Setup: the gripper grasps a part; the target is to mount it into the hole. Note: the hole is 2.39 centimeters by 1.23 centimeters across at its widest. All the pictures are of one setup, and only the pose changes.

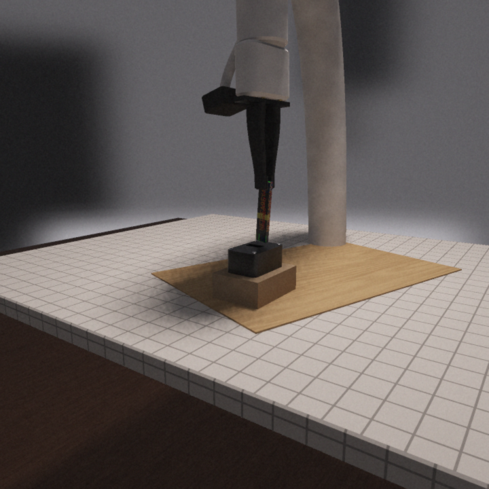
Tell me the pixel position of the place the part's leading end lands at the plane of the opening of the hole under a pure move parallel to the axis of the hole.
x=261, y=244
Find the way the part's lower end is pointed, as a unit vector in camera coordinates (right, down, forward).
[-0.05, 0.94, 0.33]

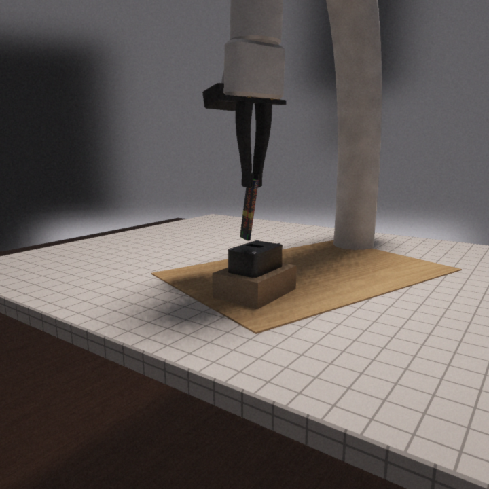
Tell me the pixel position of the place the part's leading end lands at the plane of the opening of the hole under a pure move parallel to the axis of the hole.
x=244, y=243
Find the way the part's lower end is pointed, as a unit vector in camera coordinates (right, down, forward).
[-0.13, 0.95, 0.28]

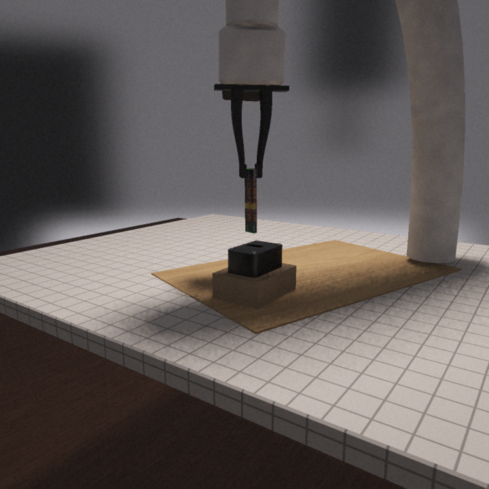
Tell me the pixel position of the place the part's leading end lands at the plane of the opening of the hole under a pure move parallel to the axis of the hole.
x=251, y=247
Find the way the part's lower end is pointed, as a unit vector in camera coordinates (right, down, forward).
[0.01, 0.98, 0.21]
